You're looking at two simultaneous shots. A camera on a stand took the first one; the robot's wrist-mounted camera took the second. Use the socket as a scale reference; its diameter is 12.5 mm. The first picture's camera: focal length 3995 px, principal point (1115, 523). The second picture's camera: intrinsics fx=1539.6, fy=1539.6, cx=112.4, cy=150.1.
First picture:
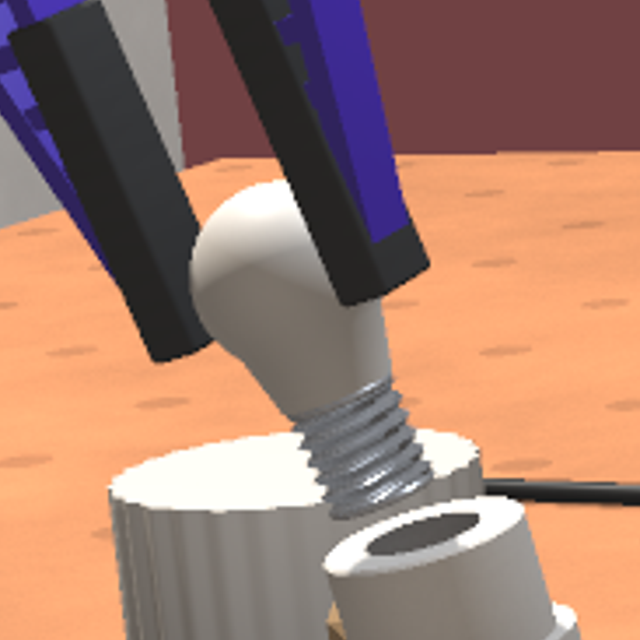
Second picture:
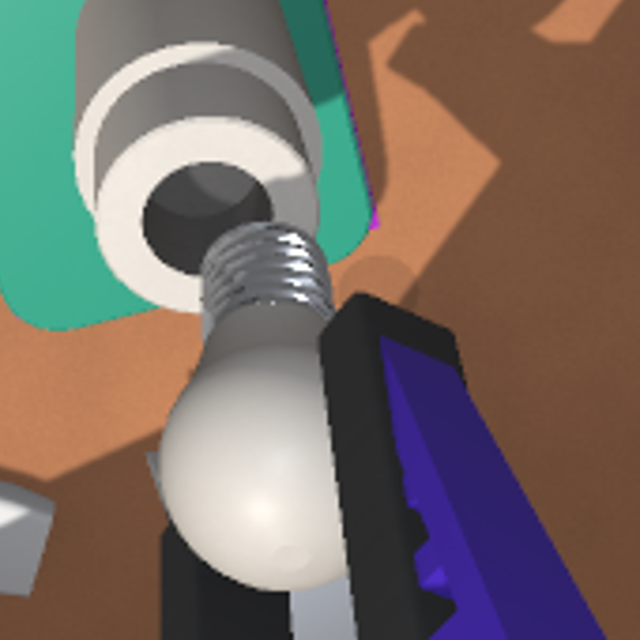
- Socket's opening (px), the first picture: (423, 533)
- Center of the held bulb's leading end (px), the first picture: (384, 498)
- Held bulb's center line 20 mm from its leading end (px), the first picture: (305, 318)
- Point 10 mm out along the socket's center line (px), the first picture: (396, 443)
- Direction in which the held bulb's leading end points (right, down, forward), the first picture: [0.35, 0.90, 0.24]
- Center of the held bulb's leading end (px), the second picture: (263, 269)
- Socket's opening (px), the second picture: (207, 220)
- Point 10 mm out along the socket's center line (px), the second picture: (216, 275)
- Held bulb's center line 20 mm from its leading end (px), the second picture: (278, 422)
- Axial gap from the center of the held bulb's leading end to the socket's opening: 6 mm
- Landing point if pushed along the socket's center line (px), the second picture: (257, 238)
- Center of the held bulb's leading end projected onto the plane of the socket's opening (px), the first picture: (400, 551)
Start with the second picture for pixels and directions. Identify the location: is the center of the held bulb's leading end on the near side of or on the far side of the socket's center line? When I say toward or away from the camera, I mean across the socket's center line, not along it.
Far side
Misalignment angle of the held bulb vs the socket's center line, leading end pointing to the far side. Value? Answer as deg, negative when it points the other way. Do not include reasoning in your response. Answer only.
-7
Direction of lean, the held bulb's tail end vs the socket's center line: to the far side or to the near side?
Far side
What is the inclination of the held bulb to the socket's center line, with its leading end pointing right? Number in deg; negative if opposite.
+4
